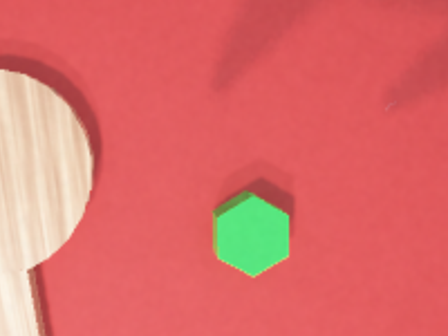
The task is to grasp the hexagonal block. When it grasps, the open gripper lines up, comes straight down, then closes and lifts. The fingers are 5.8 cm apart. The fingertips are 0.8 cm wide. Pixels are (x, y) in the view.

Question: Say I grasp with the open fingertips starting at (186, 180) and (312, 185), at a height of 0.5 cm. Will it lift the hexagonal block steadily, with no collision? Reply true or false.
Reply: false
